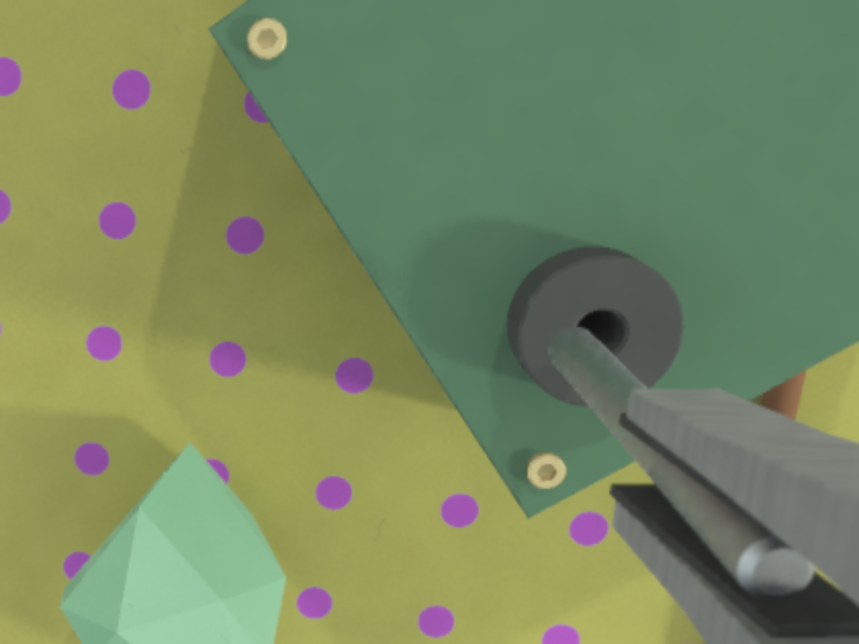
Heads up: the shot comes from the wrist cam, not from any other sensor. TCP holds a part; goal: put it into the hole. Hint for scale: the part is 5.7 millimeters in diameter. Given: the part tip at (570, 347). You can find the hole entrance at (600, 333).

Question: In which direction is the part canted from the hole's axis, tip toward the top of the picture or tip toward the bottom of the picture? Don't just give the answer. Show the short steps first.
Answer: Tip at (570, 347)
50 mm back along its center line: (731, 519)
If it were straight, that would be at (716, 487)
The difference has a component of 31.9 px toward the bottom of the picture
At about 11.12 px/mm, that's 31.9 / 11.12 = 2.9 mm
Its back end leans asin(2.9 / 50) = 3° that way, so its tip points toward the top of the picture
Final answer: up
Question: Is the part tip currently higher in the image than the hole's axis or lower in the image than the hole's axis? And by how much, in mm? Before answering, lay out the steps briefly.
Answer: Tip at (570, 347), hole at (600, 333)
Gap along the axis ≈ 4.8 mm
Pushed straight in, it lands at (561, 338)
Its miss has a component of 6.0 px toward the bottom of the picture
Scale that way ≈ 7.7 px/mm
Offset = 6.0 / 7.7 = 0.8 mm
Final answer: lower, 0.8 mm
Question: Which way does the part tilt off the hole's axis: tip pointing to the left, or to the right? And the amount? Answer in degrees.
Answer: left, 2°
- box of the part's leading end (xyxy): [553, 331, 587, 362]
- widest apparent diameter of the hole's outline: 51 px
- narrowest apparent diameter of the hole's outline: 45 px
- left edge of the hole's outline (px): (575, 332)
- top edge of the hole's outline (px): (603, 310)
